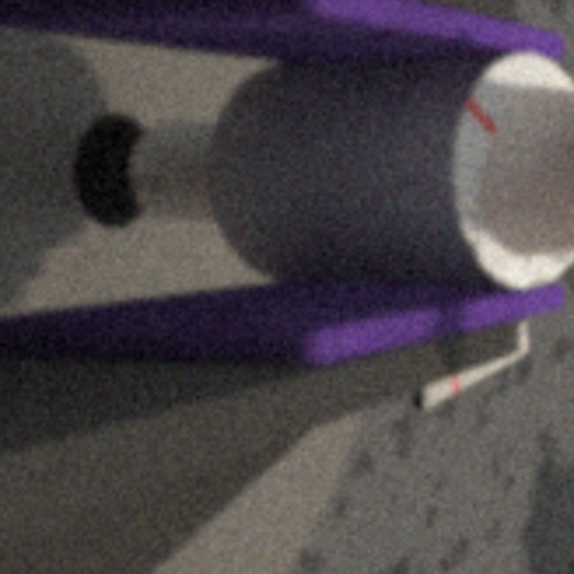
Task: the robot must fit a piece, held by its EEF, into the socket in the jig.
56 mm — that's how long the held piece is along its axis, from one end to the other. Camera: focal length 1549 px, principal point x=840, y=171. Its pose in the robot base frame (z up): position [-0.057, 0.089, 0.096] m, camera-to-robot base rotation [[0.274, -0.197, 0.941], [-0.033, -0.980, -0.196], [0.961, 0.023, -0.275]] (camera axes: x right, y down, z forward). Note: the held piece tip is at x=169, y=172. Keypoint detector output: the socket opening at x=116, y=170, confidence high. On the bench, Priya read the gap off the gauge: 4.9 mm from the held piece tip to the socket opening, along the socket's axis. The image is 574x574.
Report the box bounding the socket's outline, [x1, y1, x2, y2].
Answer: [76, 117, 154, 224]

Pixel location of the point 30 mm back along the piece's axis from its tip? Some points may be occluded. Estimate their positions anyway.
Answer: x=489, y=171

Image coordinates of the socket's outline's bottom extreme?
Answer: x=115, y=224

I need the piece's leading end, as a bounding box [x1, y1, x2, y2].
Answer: [126, 121, 210, 223]

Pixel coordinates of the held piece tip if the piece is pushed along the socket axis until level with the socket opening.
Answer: x=116, y=170

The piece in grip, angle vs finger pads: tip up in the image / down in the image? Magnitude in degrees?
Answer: 0°

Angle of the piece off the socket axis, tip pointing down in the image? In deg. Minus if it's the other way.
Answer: 1

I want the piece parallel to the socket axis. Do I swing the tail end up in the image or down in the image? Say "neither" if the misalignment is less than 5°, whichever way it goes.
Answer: neither

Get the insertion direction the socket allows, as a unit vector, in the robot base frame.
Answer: [0.00, 0.00, -1.00]

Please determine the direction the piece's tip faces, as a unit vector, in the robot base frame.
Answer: [0.16, -0.06, -0.99]

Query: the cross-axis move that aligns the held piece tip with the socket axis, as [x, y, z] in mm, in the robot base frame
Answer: [0.1, 0.0, 0.0]

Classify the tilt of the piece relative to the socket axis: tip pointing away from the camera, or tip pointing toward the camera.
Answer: Away

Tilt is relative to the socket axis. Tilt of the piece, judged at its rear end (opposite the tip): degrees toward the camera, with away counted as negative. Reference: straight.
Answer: 10°
